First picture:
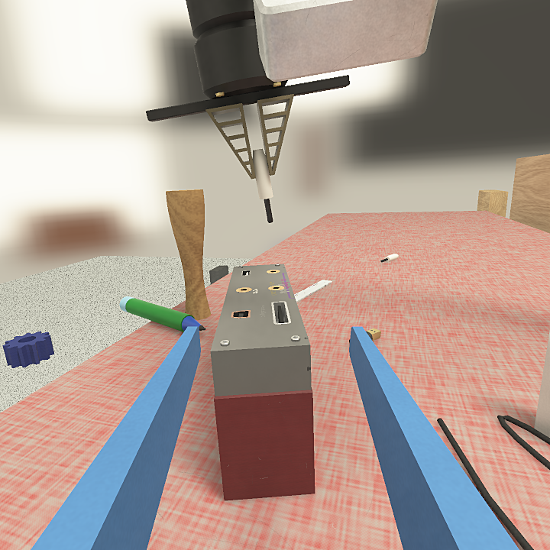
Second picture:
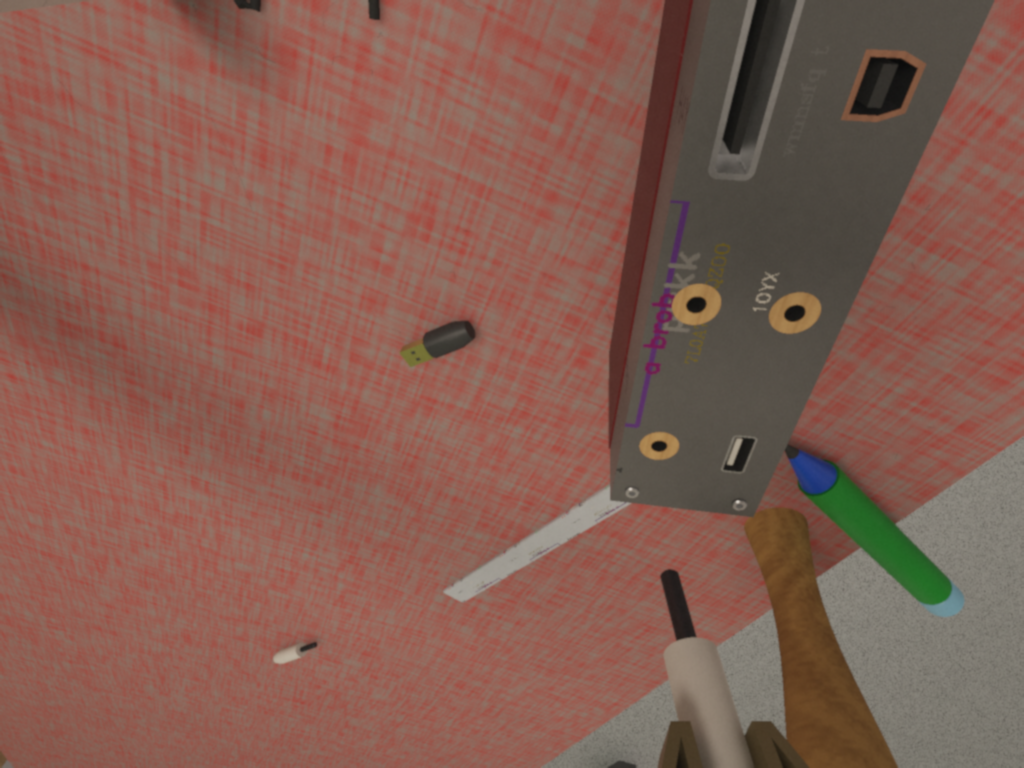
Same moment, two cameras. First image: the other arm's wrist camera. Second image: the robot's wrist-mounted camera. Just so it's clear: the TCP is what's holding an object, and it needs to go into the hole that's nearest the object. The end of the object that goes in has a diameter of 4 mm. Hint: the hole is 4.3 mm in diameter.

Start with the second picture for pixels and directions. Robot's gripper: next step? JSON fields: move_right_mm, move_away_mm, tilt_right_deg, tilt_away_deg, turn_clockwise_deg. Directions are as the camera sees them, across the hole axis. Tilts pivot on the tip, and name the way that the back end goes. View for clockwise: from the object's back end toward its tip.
{"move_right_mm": 0.5, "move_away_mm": -2.3, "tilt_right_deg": -8, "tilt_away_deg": 3, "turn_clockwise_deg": 0}
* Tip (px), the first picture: [270, 222]
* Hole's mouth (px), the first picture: [273, 271]
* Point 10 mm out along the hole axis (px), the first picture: [272, 258]
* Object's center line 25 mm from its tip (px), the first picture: [264, 188]
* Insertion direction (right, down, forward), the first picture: [0.05, 0.97, 0.25]
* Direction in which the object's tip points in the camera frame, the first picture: [0.17, 0.92, 0.34]
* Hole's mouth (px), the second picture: [659, 446]
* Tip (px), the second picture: [668, 573]
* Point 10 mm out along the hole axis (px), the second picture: [661, 474]
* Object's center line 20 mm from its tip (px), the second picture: [692, 662]
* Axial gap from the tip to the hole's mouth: 36.5 mm
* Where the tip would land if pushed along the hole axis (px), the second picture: [657, 452]
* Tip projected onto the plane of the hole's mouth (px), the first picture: [273, 270]
